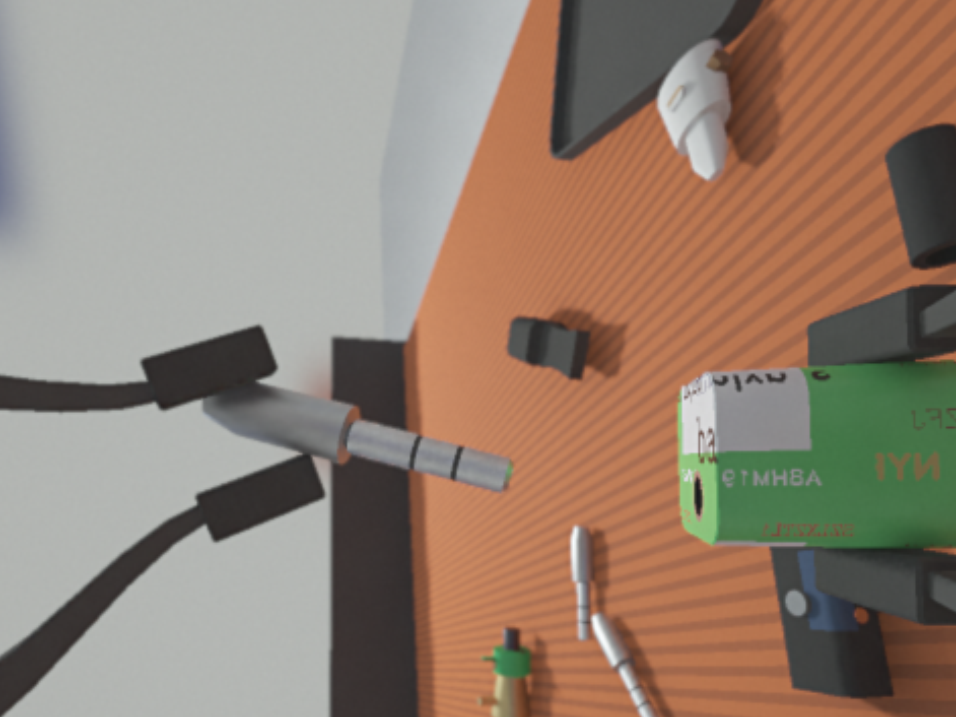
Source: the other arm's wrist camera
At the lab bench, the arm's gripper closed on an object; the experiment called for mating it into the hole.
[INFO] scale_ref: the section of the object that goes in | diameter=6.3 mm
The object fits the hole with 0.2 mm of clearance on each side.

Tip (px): (511,477)
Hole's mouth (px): (698,496)
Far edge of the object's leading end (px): (511,477)
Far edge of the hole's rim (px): (694,495)
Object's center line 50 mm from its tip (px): (249,409)
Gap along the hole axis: 30 mm
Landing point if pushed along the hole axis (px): (704,474)
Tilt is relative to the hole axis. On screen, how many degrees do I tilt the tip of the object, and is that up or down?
15°, up
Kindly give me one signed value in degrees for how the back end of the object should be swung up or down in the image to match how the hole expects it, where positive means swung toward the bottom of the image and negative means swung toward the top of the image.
+15°
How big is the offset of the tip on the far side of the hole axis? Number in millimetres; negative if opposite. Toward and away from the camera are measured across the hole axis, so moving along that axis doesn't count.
-5
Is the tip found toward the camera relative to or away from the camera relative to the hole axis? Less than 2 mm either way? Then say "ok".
Toward
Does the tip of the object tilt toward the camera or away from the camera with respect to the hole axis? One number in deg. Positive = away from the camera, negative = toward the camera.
4
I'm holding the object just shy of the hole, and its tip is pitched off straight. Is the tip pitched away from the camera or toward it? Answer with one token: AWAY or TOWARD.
AWAY
